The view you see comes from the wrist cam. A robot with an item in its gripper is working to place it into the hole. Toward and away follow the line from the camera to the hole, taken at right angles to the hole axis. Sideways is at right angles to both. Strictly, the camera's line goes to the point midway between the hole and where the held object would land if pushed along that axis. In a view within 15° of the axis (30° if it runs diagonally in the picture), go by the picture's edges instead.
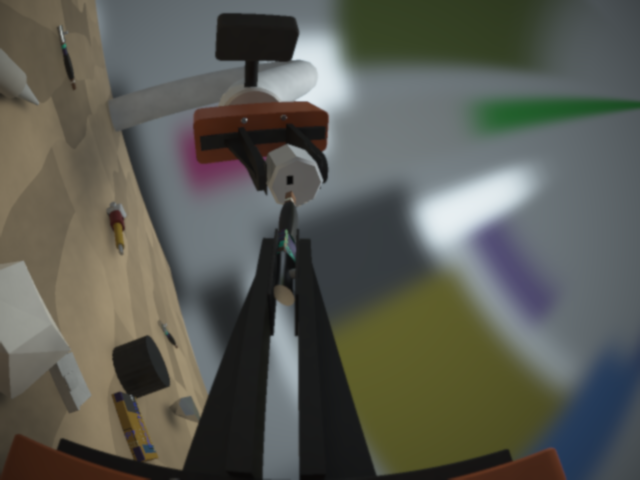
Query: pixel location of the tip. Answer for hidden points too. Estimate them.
(290, 195)
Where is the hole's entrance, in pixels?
(289, 180)
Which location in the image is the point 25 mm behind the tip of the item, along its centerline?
(288, 219)
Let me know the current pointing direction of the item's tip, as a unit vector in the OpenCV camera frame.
[-0.04, -0.58, 0.82]
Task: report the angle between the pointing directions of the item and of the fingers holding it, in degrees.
0
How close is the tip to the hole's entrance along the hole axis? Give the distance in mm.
19 mm
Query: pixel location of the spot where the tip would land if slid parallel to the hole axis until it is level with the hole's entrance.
(282, 180)
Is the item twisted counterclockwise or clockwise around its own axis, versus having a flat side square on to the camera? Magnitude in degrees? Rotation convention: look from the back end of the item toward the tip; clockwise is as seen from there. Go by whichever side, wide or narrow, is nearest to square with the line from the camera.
Hard to tell from this view: probably between 6° counterclockwise and 36° counterclockwise. A closer look or another angle would help.
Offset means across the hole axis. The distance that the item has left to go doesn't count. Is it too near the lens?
Yes
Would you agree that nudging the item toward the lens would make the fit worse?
Yes
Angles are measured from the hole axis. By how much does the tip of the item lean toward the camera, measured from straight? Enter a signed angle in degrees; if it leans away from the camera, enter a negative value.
-8°
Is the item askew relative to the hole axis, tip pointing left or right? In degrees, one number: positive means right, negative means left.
14
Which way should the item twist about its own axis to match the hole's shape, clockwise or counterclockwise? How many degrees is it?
Hard to tell from this view: somewhere between 34° clockwise and 4° clockwise. A closer look or another angle would help.
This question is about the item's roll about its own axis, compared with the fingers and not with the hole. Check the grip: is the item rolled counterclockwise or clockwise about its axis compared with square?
Counterclockwise
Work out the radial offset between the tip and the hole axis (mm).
4
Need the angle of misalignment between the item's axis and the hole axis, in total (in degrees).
16
